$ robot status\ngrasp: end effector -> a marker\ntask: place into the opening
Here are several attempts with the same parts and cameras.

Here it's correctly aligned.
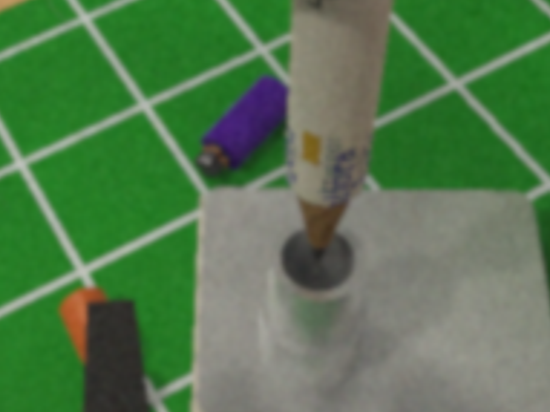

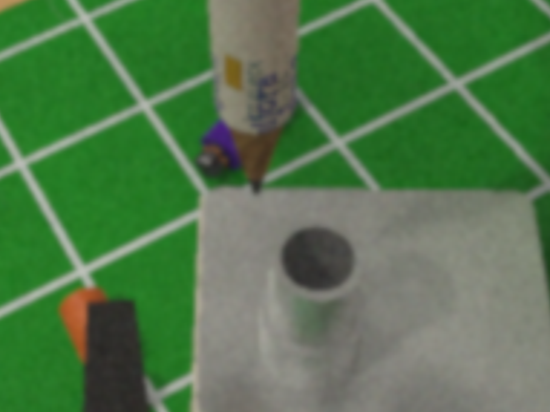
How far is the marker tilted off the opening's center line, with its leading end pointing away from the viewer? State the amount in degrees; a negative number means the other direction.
1
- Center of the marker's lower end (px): (256, 192)
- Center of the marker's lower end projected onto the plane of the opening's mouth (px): (256, 214)
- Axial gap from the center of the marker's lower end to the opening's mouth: 8.6 mm

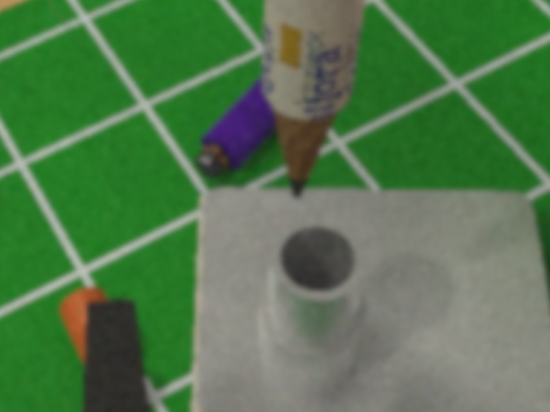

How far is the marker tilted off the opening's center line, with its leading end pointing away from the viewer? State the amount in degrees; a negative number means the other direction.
-2
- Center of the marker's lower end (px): (296, 195)
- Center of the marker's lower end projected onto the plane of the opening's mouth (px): (292, 266)
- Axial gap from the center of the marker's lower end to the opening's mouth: 26.4 mm

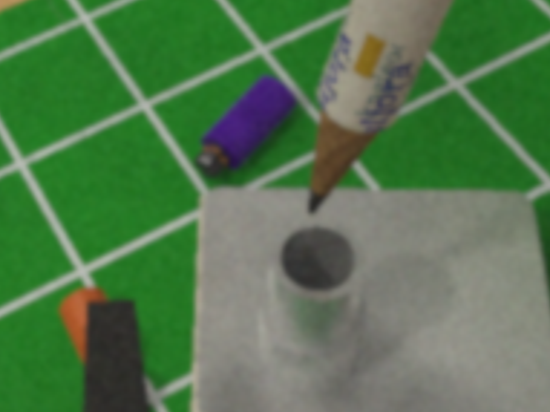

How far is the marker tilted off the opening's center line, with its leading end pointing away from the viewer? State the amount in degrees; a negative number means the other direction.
-8
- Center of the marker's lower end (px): (310, 211)
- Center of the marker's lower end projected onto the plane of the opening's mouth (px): (308, 246)
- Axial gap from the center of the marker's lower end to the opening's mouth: 13.1 mm

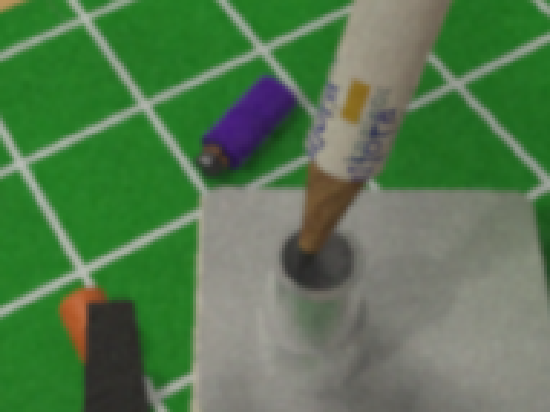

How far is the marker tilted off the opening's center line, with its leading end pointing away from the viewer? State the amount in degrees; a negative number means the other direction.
-17
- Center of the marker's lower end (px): (300, 272)
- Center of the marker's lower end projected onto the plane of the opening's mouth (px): (299, 279)
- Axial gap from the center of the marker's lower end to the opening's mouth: 2.9 mm

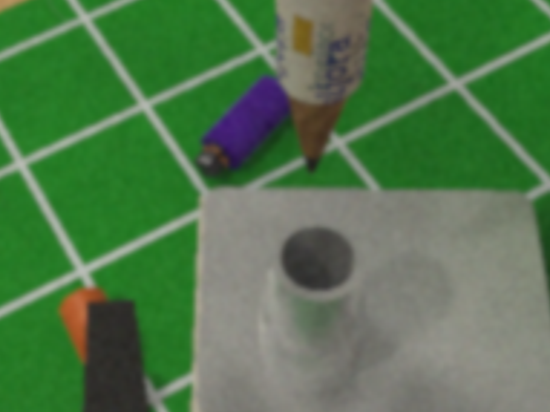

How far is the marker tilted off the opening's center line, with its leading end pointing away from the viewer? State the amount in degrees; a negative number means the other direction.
1
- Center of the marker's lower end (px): (311, 171)
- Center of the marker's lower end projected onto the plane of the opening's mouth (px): (306, 234)
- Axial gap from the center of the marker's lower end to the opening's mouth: 23.1 mm

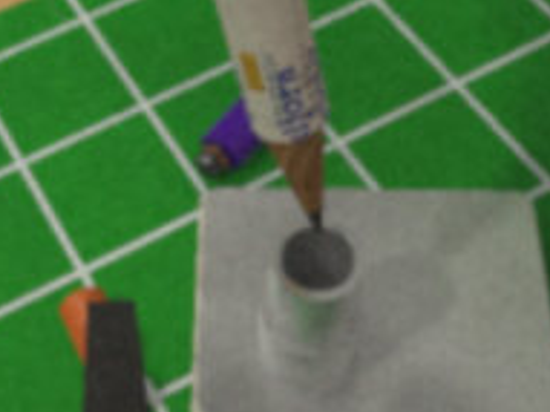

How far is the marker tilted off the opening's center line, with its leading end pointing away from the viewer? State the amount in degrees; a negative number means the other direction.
-11
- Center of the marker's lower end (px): (319, 231)
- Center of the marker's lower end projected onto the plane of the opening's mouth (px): (317, 247)
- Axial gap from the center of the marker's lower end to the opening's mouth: 6.4 mm
